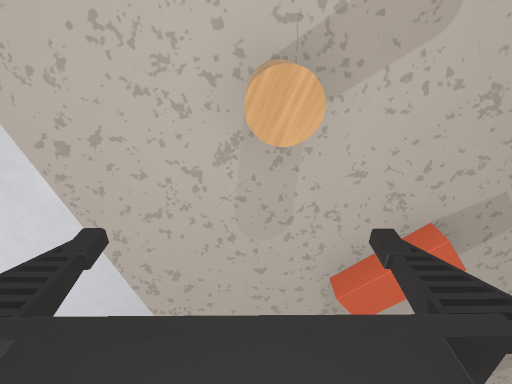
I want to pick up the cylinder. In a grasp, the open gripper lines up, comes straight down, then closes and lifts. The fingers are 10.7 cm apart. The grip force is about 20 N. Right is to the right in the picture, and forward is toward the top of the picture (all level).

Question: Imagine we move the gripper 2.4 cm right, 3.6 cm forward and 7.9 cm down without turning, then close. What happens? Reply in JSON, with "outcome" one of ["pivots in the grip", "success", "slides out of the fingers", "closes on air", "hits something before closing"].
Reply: {"outcome": "success"}

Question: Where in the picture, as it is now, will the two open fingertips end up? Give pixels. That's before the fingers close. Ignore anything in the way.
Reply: (193, 104) and (371, 106)

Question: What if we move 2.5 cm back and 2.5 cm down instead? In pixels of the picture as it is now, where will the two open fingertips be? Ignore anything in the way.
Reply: (141, 244) and (343, 244)

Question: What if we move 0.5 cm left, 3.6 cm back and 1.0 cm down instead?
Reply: (124, 282) and (338, 281)

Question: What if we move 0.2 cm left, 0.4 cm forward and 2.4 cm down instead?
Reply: (124, 198) and (347, 199)

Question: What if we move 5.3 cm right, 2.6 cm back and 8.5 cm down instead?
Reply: (244, 192) and (390, 192)

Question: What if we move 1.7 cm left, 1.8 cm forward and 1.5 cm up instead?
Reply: (21, 220) and (347, 221)

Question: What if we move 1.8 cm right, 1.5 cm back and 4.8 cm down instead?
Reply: (182, 205) and (364, 205)

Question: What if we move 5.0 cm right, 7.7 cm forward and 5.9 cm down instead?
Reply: (232, 23) and (458, 27)

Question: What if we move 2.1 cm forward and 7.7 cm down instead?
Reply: (155, 131) and (329, 132)
